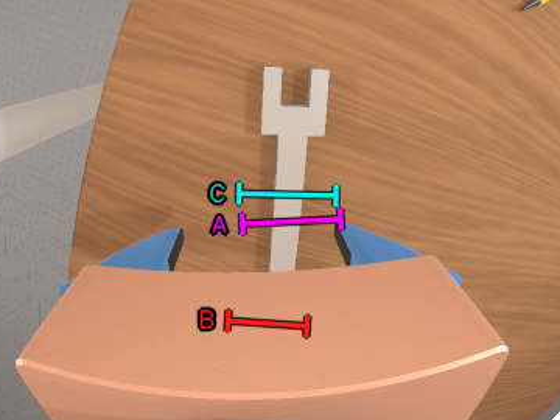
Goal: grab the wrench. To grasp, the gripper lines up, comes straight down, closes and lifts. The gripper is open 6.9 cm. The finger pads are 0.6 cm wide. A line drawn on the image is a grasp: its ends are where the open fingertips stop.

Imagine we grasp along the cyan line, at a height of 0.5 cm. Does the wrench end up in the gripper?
Yes.
